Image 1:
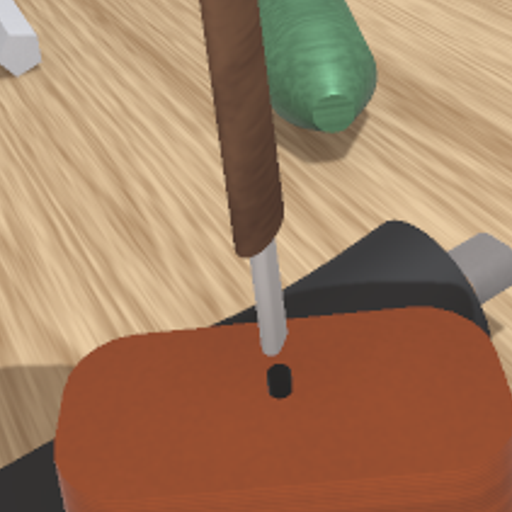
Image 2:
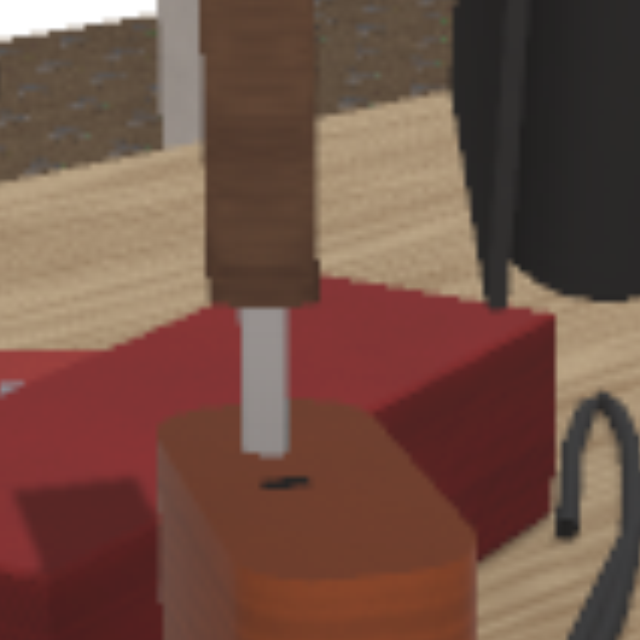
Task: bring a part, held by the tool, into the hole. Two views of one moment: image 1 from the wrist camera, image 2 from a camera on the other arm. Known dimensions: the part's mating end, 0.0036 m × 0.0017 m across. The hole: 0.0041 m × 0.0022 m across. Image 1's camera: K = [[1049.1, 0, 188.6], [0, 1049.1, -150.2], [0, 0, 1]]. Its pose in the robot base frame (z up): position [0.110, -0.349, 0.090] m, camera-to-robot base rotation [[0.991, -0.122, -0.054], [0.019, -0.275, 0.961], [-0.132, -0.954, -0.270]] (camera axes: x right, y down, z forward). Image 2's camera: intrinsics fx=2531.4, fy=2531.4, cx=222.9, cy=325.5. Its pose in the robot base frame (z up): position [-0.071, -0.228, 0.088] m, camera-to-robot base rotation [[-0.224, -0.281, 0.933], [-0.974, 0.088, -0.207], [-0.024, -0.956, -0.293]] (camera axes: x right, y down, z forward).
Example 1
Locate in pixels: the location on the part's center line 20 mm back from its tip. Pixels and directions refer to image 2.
(260, 198)

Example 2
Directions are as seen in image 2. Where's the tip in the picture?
(266, 450)

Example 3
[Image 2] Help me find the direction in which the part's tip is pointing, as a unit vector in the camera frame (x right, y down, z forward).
[0.02, 0.96, 0.29]

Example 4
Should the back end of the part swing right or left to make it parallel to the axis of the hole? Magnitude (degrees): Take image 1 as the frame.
0°

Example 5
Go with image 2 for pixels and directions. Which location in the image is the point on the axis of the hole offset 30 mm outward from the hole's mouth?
(279, 102)

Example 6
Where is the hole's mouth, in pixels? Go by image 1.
(279, 380)

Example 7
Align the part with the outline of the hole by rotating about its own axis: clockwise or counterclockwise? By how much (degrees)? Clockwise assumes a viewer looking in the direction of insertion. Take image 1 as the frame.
21° counterclockwise

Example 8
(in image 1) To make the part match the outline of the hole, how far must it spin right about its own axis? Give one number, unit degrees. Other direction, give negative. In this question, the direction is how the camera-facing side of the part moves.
+21

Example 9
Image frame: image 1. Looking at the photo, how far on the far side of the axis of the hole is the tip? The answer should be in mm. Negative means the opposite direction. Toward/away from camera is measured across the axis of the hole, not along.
+1.6

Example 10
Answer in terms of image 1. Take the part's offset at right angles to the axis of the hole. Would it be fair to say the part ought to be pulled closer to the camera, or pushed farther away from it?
pulled

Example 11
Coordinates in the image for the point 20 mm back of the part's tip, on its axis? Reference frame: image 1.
(248, 145)

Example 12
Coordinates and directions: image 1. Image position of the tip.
(274, 341)

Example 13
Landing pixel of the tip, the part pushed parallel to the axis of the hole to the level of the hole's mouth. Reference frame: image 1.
(278, 367)

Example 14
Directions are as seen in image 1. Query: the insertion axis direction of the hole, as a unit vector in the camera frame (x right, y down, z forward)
[0.13, 0.95, 0.27]

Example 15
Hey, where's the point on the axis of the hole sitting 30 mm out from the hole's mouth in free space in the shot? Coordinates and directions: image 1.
(239, 78)

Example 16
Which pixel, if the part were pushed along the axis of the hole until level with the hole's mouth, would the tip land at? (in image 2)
(266, 485)

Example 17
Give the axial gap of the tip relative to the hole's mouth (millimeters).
2.8

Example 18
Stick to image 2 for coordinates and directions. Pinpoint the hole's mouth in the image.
(286, 483)
